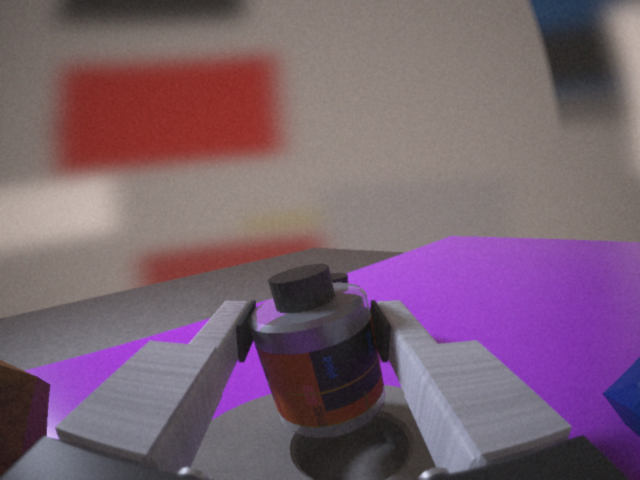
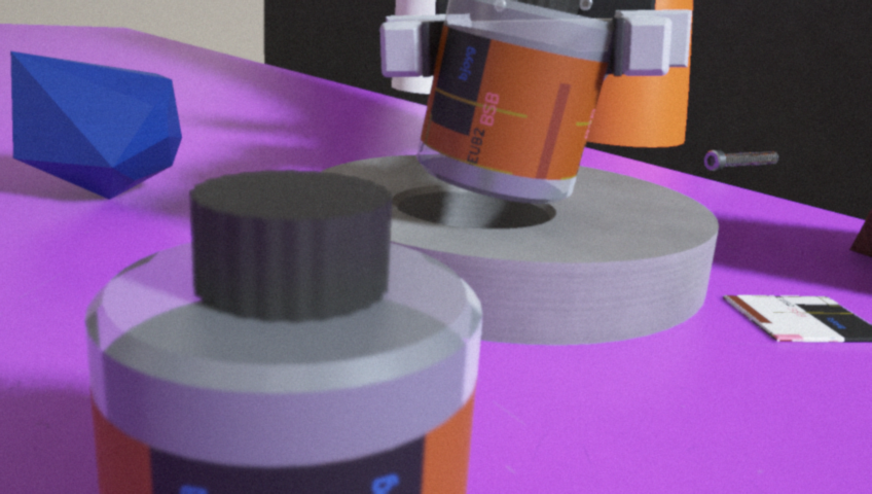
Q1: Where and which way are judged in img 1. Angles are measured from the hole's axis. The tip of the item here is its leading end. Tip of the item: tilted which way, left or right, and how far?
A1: 9° to the right
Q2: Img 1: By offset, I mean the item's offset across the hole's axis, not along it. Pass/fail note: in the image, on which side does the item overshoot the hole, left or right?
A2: Left
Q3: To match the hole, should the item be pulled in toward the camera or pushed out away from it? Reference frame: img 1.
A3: Pulled in
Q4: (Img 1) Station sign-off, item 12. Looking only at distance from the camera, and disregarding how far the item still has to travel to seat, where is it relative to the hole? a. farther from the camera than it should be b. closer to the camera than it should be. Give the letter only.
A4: a
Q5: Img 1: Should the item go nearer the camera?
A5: Yes
